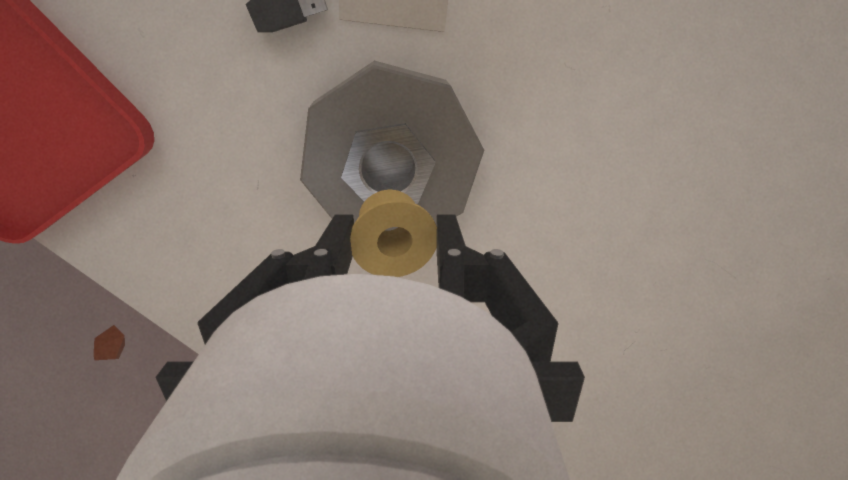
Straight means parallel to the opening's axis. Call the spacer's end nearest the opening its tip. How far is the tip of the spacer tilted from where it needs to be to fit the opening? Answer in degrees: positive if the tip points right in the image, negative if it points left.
-6°
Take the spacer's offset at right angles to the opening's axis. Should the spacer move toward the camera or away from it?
toward
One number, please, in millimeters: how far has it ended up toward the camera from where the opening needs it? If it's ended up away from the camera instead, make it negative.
-10.2 mm
